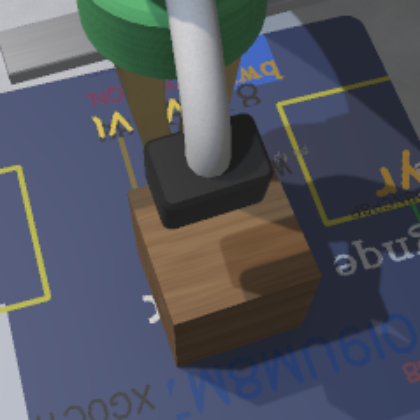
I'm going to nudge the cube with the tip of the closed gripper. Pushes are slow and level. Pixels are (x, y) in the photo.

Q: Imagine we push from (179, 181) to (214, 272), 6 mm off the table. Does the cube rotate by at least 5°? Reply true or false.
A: false
